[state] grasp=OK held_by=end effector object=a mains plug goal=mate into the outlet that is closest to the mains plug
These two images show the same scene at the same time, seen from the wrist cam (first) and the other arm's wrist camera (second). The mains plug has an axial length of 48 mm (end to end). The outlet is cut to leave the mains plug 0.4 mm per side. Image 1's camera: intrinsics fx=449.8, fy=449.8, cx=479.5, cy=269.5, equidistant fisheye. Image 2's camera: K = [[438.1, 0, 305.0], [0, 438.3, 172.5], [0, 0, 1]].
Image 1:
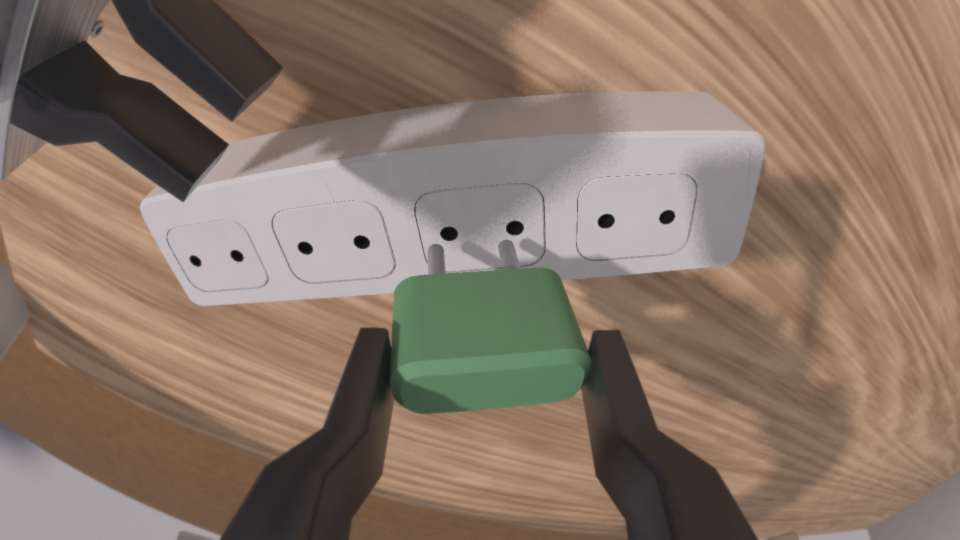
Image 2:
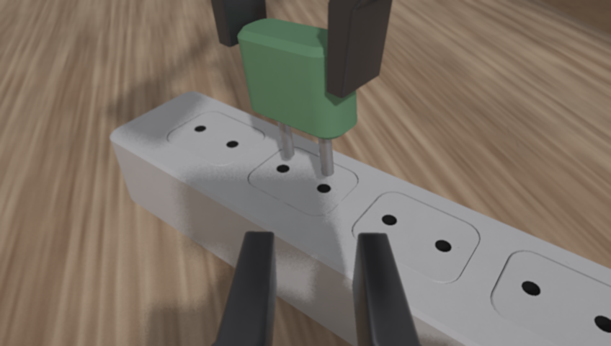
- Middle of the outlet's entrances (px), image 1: (481, 230)
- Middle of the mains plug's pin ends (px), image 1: (470, 247)
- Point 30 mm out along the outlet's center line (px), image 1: (481, 304)
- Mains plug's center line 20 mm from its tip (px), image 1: (478, 296)
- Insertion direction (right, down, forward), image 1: [0.01, -0.64, 0.77]
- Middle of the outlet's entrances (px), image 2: (302, 178)
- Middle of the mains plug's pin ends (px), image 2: (307, 164)
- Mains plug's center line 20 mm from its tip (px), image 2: (301, 114)
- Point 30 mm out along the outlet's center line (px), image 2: (302, 108)
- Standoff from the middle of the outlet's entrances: 8.6 mm
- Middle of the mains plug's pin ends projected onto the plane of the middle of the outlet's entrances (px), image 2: (307, 182)
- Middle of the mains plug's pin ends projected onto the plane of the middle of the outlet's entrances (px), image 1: (471, 229)
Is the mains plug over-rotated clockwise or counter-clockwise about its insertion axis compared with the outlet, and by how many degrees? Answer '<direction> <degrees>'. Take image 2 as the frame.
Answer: clockwise 6.6
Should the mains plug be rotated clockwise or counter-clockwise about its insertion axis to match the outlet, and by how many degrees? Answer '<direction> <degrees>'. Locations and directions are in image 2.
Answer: counter-clockwise 6.6
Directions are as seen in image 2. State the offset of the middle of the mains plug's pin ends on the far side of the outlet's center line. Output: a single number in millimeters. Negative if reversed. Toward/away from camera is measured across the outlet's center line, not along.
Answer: -2.5
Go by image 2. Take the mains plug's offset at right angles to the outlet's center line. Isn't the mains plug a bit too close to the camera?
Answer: Yes
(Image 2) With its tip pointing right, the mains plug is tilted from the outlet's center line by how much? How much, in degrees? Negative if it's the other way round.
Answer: 5.7
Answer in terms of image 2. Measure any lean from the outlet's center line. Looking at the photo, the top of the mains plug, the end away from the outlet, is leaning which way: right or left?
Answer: left
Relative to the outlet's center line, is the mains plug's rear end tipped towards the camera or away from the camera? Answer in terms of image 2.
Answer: Away
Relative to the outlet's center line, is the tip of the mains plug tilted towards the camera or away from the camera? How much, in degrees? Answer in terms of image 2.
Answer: 3.5° towards
